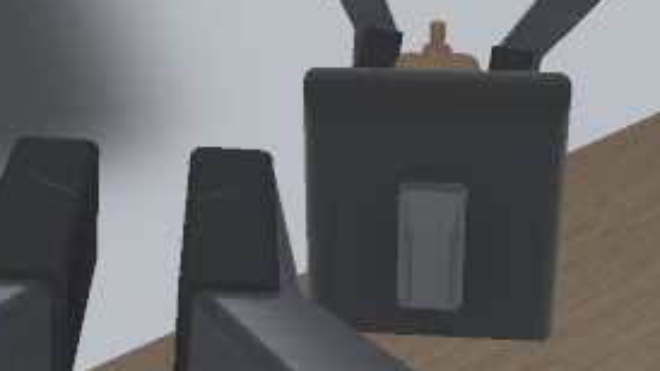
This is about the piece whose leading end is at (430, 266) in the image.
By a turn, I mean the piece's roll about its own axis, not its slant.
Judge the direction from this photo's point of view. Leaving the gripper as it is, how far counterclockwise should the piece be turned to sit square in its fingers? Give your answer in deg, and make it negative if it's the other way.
-7
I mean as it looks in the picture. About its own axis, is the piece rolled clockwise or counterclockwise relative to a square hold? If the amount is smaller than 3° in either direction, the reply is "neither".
counterclockwise
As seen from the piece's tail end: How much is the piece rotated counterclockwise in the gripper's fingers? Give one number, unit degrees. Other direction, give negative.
-7
